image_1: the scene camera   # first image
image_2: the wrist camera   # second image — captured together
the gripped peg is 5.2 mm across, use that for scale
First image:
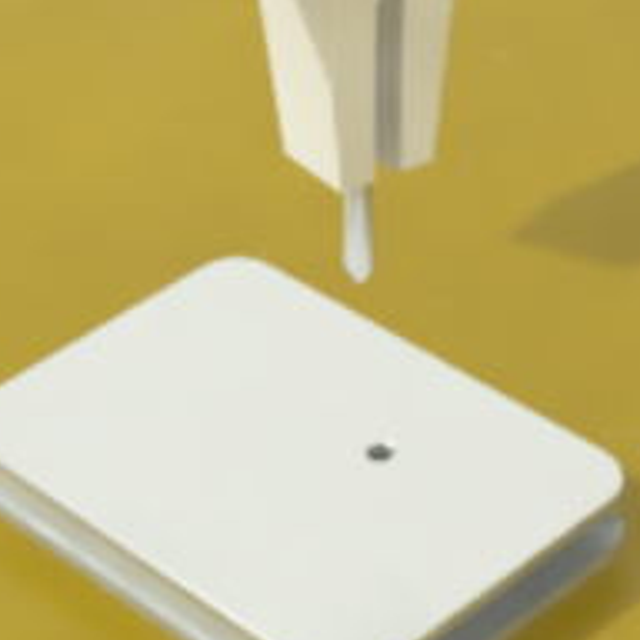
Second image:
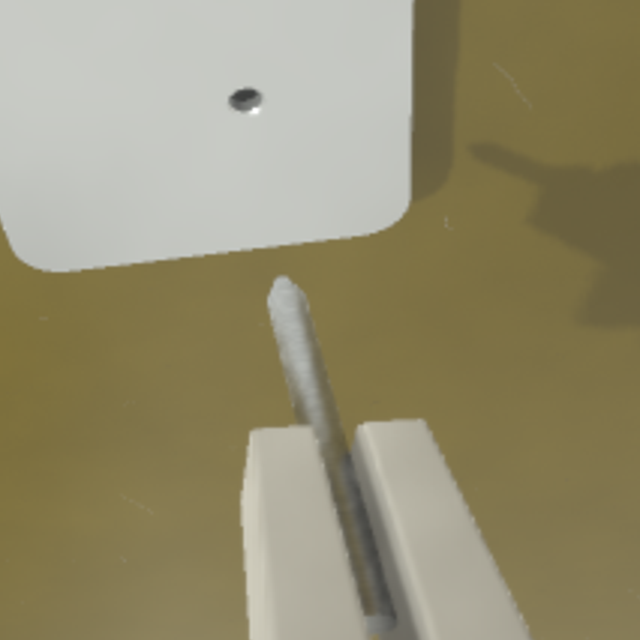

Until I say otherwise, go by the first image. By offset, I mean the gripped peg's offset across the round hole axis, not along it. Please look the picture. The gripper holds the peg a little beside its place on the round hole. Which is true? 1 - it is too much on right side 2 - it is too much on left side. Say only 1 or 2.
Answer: 2

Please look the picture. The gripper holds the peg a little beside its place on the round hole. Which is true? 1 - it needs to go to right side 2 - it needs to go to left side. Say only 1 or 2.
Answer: 1

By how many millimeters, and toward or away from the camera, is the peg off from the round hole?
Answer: 1.7 mm away from the camera.

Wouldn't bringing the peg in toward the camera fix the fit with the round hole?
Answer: Yes

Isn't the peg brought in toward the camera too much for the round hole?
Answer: No
